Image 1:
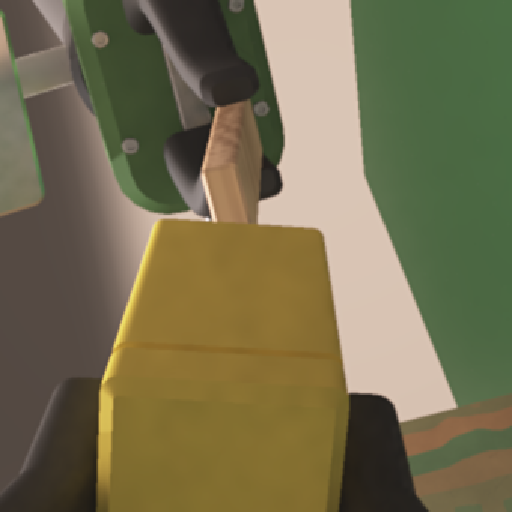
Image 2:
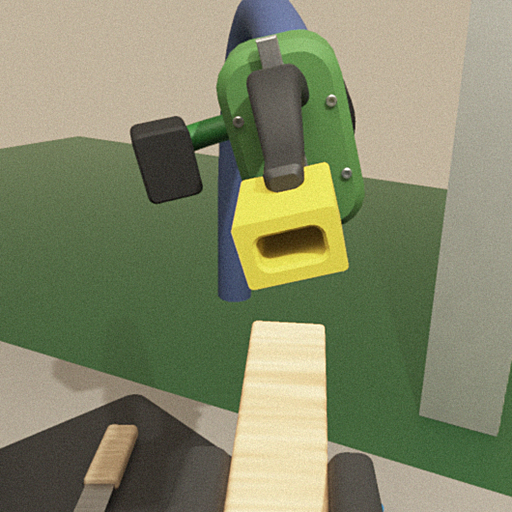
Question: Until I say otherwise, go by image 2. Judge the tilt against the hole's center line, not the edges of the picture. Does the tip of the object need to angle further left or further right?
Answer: Further left
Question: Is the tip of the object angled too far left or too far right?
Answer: Too far right
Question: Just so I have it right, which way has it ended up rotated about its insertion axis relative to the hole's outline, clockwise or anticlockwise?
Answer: Clockwise
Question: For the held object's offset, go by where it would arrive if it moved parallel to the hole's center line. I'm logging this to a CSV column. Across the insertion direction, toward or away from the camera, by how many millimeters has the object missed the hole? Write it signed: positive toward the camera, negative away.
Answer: 2
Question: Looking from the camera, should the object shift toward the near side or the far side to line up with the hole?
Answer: Far side
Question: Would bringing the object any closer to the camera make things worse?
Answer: Yes
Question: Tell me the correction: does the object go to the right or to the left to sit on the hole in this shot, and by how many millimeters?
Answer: To the right, 1 millimeter
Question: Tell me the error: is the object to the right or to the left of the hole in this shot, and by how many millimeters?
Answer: To the left, 1 millimeter
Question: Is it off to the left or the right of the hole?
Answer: left
